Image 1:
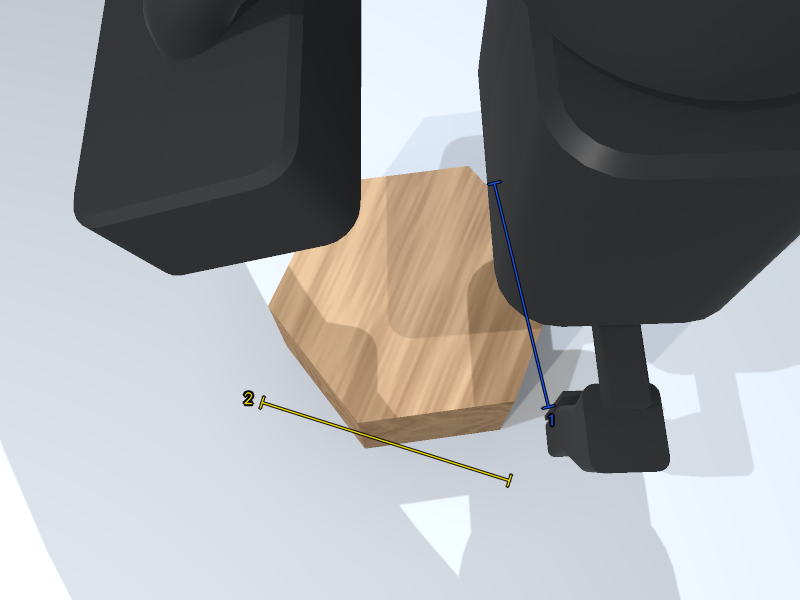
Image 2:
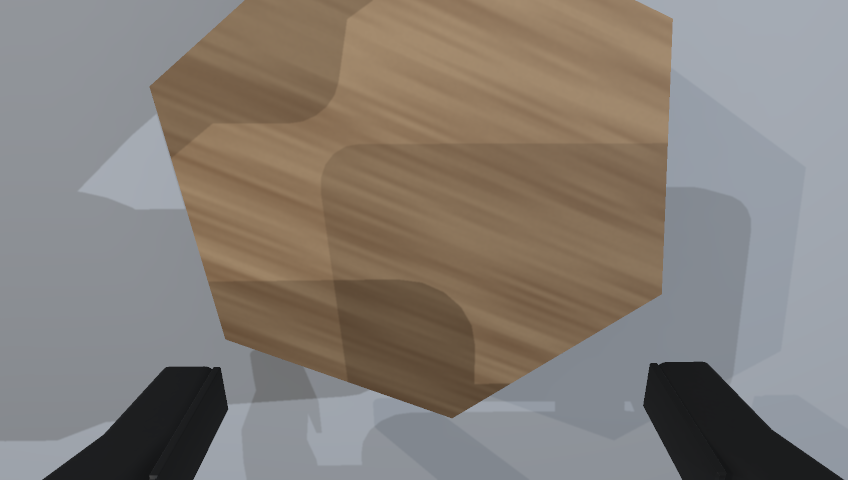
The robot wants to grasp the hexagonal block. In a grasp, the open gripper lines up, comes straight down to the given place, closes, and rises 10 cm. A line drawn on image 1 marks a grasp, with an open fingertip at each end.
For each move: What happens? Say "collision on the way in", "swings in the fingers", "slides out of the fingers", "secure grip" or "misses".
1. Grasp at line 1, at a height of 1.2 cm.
slides out of the fingers
